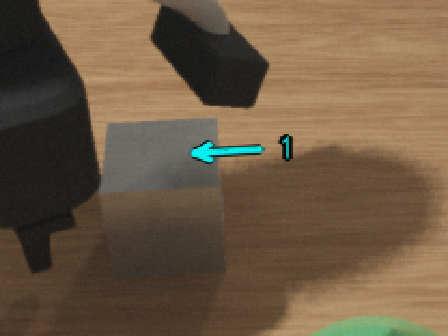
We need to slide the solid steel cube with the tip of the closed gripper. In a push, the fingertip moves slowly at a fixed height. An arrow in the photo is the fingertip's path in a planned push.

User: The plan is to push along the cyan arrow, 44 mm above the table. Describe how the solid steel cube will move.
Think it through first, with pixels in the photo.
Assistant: The push goes from (260, 149) to (195, 153).
In the photo, it goes mostly left.
The center of mass is at (166, 196). Projected to the push's height, it's at (163, 168).
The push's line passes above the center of mass.
Pushing left, above the center of mass, turns it counterclockwise.
Answer: It slides, and turns counterclockwise by about 15° (seen from above).
